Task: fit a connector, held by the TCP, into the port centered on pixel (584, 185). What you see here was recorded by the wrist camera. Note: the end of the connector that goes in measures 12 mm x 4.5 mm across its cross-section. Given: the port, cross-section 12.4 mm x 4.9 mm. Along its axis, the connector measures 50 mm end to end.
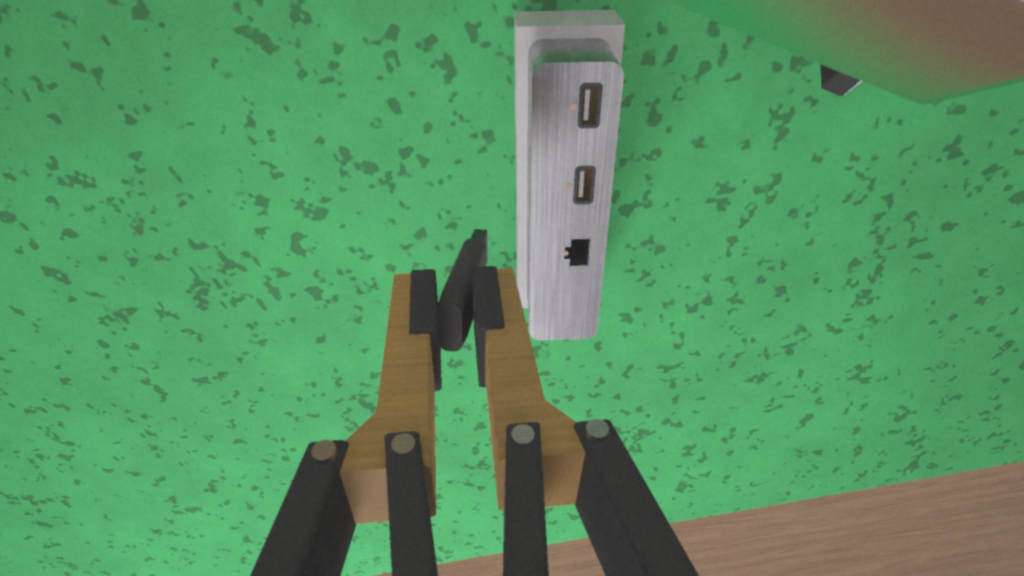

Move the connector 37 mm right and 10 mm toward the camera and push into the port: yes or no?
No. Tilt the connector's rear end 7° right and 8° away from the camera, pivoting on its tip. Then make that move, and push it straight in.
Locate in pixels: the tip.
(481, 245)
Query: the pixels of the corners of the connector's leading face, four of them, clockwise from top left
(474, 228), (487, 229), (487, 261), (474, 260)
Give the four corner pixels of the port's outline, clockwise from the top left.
(578, 169), (592, 168), (590, 201), (576, 201)
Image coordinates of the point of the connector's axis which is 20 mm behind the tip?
(470, 274)
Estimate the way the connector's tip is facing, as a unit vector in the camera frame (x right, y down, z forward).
[0.12, -0.50, 0.86]
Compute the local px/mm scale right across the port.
2.9
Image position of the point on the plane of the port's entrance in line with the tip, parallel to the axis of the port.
(481, 221)
